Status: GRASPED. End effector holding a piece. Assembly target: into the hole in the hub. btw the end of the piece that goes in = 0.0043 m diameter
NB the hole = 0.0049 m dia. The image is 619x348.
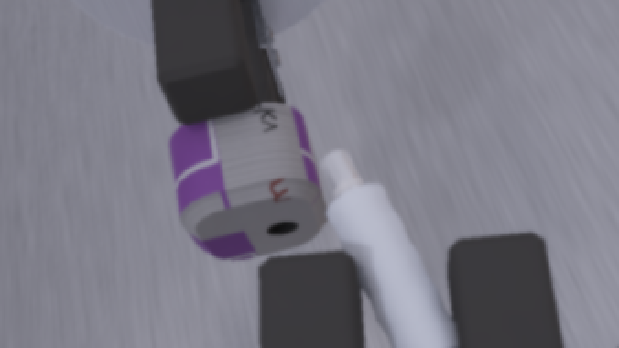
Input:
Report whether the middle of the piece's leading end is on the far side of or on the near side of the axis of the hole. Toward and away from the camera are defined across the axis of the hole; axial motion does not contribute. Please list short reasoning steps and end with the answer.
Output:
Tip at (333, 158), hole at (282, 228)
Gap along the axis ≈ 1.3 mm
Pushed straight in, it lands at (331, 150)
Its miss has a component of 65.1 px to the near side
Scale that way ≈ 2.81 px/mm
Offset = 65.1 / 2.81 = 23.2 mm
Answer: Near side

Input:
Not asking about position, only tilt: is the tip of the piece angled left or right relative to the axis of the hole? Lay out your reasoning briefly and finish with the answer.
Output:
Tip at (333, 158)
20 mm back along its center line: (394, 279)
If it were straight, that would be at (365, 289)
The difference has a component of 30.2 px right
At about 7.61 px/mm, that's 30.2 / 7.61 = 4.0 mm
Its rear end leans asin(4.0 / 20) = 12° that way, so its tip points left
Answer: Left
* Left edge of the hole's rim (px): (268, 231)
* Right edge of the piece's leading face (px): (347, 153)
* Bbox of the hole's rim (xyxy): [268, 222, 296, 235]
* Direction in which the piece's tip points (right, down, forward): [-0.42, -0.80, 0.42]
